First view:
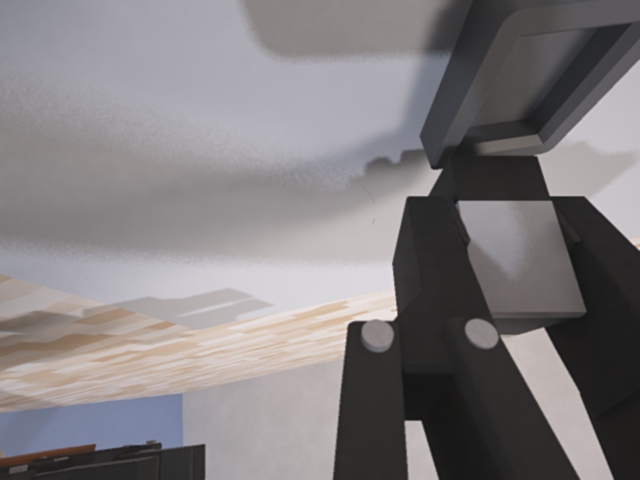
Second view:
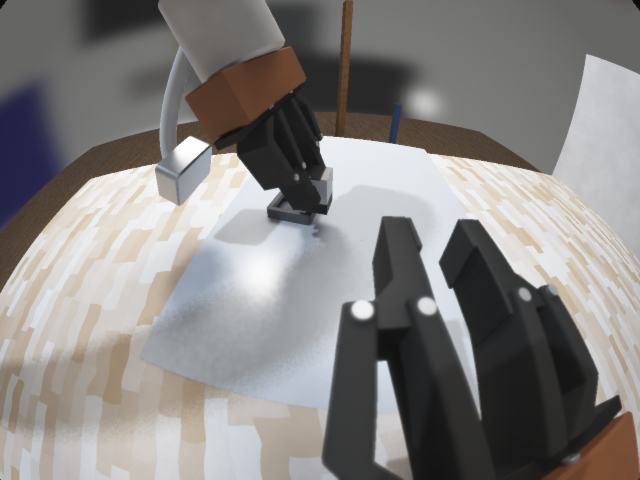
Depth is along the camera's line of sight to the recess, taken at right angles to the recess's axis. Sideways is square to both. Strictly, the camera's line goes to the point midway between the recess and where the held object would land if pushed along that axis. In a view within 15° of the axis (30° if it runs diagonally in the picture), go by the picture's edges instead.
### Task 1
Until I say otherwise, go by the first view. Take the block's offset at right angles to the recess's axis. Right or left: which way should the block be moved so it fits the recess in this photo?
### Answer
right

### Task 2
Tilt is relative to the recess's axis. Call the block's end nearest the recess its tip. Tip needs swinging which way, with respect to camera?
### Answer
Toward the camera.

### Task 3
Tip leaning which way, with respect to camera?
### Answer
Away from the camera.

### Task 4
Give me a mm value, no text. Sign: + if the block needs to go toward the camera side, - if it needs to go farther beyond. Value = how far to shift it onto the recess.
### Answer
13.0

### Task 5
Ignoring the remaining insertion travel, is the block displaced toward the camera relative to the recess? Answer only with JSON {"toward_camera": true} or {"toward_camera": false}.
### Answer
{"toward_camera": false}

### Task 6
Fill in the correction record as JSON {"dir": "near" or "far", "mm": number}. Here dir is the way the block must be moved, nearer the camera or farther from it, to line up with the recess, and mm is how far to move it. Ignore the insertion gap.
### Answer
{"dir": "near", "mm": 13.0}

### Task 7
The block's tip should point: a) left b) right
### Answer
a

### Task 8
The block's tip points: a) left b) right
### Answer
b
